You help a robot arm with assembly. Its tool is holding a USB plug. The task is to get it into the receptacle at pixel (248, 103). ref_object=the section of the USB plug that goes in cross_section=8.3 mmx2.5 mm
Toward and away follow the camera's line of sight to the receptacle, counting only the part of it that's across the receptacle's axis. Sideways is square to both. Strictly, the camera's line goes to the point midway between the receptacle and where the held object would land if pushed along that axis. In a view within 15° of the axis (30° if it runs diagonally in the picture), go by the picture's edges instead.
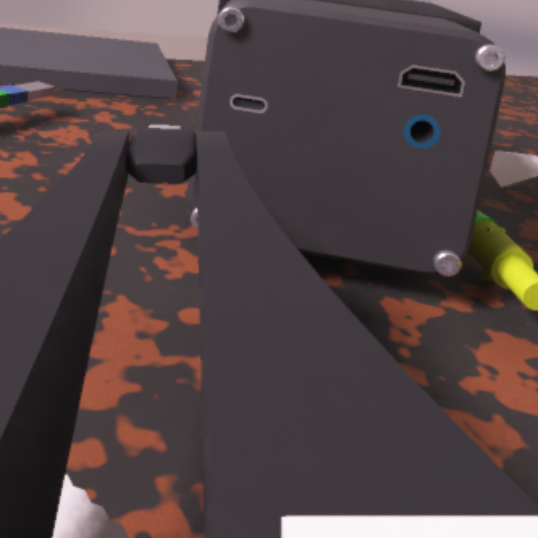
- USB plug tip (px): (165, 130)
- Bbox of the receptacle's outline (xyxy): [232, 96, 265, 110]
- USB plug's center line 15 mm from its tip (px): (162, 152)
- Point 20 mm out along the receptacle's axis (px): (244, 125)
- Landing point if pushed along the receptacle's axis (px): (178, 108)

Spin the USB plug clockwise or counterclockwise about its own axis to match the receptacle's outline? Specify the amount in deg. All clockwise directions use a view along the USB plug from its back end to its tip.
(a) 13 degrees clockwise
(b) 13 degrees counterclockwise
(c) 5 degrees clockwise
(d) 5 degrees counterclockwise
c

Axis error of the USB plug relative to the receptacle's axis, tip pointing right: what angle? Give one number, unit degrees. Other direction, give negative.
-7

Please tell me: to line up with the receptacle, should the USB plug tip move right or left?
Right

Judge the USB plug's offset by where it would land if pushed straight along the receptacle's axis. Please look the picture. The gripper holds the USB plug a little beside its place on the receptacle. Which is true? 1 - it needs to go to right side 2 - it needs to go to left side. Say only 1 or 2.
1

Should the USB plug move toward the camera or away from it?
toward

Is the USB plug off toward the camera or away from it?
away
